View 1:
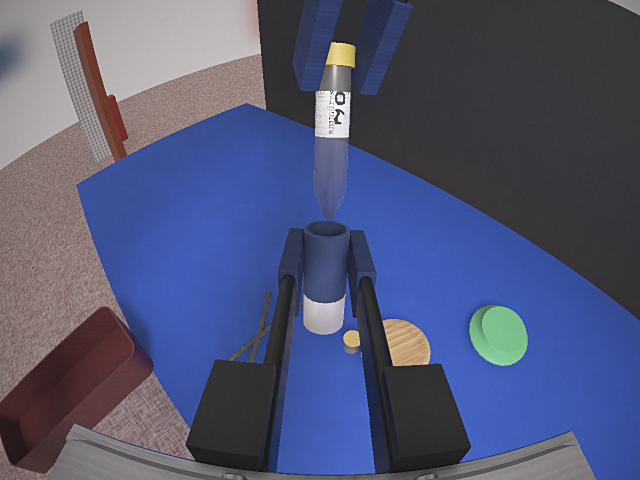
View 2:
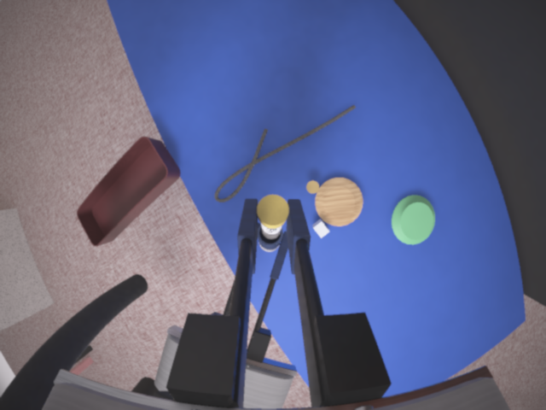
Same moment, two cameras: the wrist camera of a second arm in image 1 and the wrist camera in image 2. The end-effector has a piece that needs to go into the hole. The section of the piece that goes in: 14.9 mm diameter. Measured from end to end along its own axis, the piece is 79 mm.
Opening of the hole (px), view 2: [270, 233]
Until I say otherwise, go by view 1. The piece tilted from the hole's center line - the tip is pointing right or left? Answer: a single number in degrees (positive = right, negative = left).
0
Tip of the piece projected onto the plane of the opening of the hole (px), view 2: [271, 233]
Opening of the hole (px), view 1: [327, 228]
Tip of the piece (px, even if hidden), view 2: [271, 232]
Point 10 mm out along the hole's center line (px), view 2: [270, 231]
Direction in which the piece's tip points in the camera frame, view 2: [-0.02, 0.26, 0.96]
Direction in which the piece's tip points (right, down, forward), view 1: [-0.02, 0.91, 0.42]
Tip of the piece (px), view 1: [329, 218]
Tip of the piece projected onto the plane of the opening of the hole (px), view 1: [328, 228]
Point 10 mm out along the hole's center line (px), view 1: [327, 208]
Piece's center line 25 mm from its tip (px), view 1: [330, 166]
